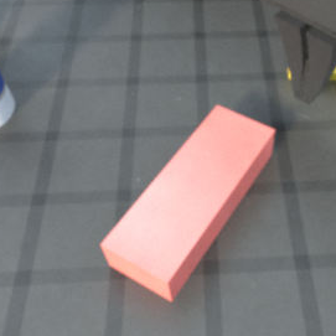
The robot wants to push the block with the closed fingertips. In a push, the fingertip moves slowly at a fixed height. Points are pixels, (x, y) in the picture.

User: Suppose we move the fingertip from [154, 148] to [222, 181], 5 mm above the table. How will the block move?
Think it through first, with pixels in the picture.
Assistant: In the picture, it goes mostly right.
The center of mass is at [196, 194]. Projected to the push's height, it's at [197, 200].
The push's line passes above the center of mass.
Pushing right, above the center of mass, turns it clockwise.
Answer: It slides, and turns clockwise by about 35° (seen from above).
